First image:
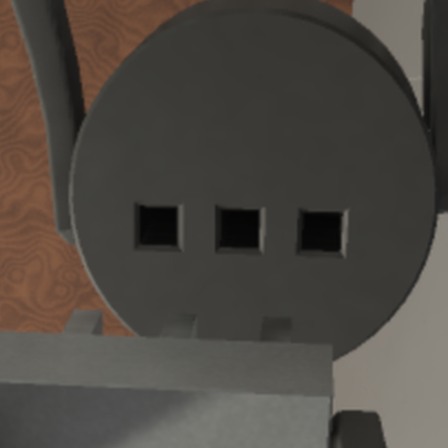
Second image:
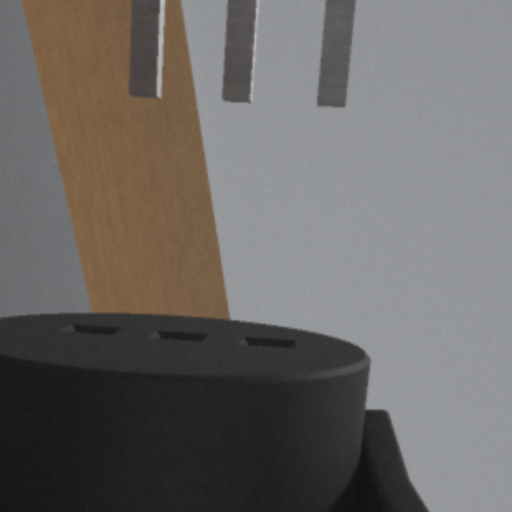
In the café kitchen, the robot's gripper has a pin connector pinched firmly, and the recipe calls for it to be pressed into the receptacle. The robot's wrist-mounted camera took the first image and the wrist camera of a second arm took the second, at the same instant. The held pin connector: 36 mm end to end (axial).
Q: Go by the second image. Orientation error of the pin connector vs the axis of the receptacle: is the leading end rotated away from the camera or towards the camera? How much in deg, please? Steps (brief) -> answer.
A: Leading end at x=237, y=100
10 mm back along its center line: x=242, y=14
If it were straight, that would be at x=242, y=14
The difference has a component of 0.0 px away from the camera
At about 1.59 px/mm, that's 0.0 / 1.59 = 0.0 mm
Its back end leans asin(0.0 / 10) = 0° that way
So: 0°
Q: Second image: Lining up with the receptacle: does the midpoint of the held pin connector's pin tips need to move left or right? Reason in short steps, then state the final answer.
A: Leading end at x=237, y=100, receptacle at x=179, y=335
Gap along the axis ≈ 29.9 mm
Pushed straight in, it lands at x=222, y=334
Its miss has a component of 42.9 px right
Scale that way ≈ 7.34 px/mm
Offset = 42.9 / 7.34 = 5.8 mm
So: left
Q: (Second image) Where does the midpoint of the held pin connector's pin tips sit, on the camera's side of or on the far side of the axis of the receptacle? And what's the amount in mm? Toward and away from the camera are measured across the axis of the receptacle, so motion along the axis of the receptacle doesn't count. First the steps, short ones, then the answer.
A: The second image: leading end at x=237, y=100, receptacle at x=179, y=335
The first image: leading end at x=182, y=327, receptacle at x=239, y=230
Let g be the gap along the axis, d the offset away from the second image's camera, and s the offset to the right in the second image
s ≈ 5.8 mm
In the second image it looks 30.1 mm out along the axis: 0.99 g + 0.14 d = 30.1
In the first image it looks 13.3 mm out along the axis: 0.27 g + 0.92 d + 0.28 s = 13.3
Solving: g = 29.8 mm, d = 3.9 mm
So: far side, 3.9 mm
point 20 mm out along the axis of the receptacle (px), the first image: x=230, y=270
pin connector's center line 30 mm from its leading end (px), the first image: x=153, y=423
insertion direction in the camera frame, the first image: [0.09, -0.46, 0.88]
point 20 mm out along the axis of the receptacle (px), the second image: x=187, y=178
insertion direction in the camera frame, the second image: [-0.06, 0.95, 0.30]
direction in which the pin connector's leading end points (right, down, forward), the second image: [-0.06, 0.95, 0.30]
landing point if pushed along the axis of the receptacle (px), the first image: x=202, y=258
